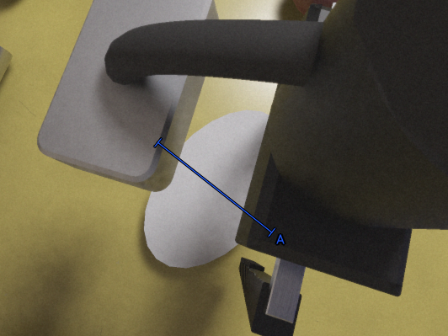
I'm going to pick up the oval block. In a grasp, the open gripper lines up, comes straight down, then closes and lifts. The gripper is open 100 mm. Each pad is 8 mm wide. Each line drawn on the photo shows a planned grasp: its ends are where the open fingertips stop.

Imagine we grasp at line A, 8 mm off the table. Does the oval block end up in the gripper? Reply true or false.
true
